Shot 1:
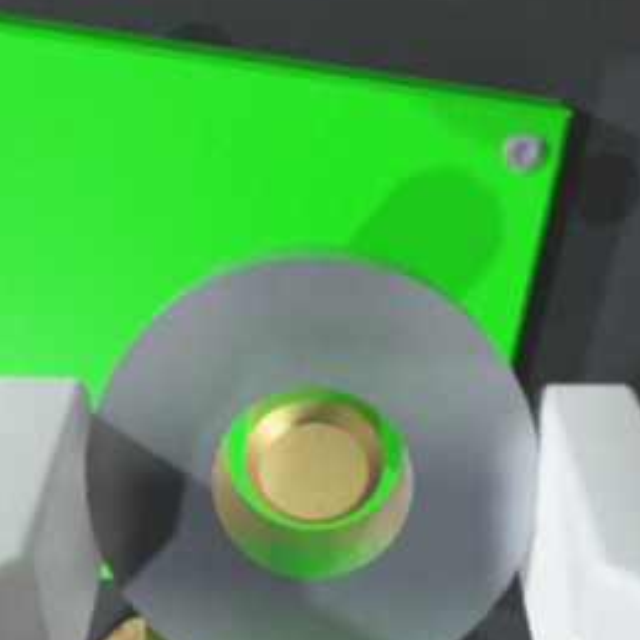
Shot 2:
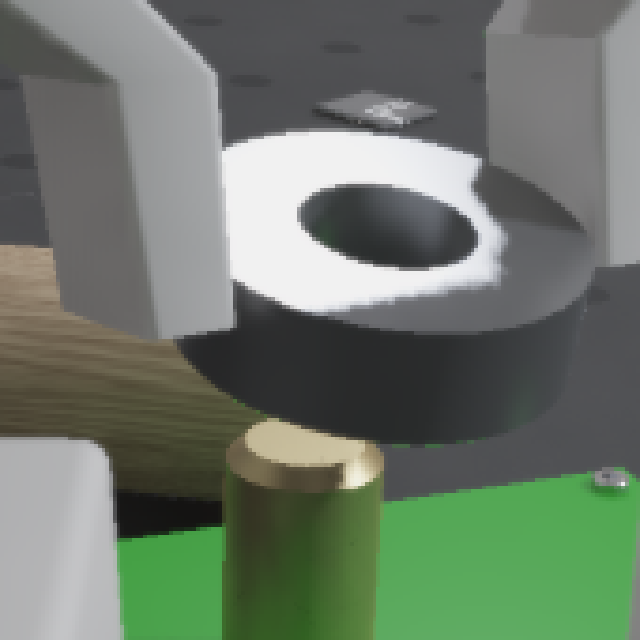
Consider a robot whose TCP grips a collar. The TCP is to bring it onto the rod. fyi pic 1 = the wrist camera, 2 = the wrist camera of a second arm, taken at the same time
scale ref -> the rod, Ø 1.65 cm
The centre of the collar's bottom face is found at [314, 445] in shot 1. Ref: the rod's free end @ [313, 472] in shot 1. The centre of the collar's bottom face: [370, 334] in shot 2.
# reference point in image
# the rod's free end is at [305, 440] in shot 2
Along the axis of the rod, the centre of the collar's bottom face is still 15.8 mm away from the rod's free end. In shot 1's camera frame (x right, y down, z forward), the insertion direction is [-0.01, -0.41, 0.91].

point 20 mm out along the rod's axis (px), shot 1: [312, 570]

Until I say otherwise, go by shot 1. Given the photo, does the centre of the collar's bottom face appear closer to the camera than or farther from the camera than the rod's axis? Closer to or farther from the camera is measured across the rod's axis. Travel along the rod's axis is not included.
closer

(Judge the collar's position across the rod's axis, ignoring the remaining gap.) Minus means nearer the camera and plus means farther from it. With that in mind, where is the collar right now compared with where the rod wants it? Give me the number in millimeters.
-11.4 mm

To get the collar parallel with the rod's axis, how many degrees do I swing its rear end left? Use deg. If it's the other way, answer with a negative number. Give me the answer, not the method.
0
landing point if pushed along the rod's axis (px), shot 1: [314, 381]
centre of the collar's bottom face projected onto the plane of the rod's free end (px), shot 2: [362, 483]
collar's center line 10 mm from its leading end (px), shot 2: [385, 242]

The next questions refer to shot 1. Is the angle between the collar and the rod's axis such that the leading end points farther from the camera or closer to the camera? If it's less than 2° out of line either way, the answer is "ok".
farther
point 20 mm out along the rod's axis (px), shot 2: [313, 256]

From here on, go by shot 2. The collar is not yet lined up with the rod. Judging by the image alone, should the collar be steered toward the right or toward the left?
Toward the left

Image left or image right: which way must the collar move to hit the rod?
Image left
